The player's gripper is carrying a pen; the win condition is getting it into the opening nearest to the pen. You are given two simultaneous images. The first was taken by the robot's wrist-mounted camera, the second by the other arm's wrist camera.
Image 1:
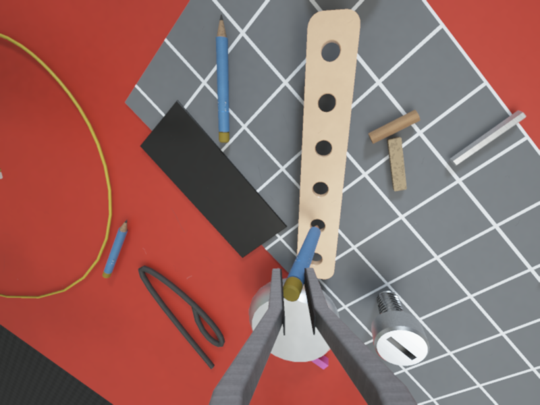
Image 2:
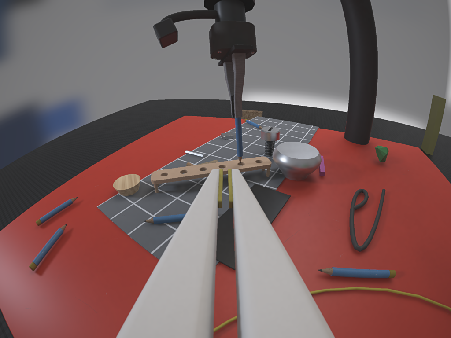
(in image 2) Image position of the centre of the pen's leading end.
[240, 163]
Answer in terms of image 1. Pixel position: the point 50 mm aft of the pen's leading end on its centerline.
[305, 254]
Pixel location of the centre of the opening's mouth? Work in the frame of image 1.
[317, 226]
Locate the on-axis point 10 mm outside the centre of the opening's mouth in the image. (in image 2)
[241, 158]
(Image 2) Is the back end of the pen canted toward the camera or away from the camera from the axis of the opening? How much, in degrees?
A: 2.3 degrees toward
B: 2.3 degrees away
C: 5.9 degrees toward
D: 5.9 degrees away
C
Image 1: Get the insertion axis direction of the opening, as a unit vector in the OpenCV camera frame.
[0.22, -0.34, 0.91]
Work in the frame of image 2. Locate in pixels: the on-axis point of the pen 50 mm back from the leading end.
[238, 134]
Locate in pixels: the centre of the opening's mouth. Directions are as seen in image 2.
[241, 163]
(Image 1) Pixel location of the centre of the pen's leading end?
[317, 225]
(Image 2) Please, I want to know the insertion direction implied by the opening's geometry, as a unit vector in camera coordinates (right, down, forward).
[0.04, 0.87, 0.49]
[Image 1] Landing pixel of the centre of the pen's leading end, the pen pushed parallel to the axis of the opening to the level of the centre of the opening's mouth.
[317, 224]
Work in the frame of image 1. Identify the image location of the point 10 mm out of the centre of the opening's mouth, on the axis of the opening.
[316, 231]
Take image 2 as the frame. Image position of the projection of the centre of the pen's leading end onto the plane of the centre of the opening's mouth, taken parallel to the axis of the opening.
[240, 164]
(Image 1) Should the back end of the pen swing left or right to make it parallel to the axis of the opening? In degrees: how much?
right, 5.3 degrees
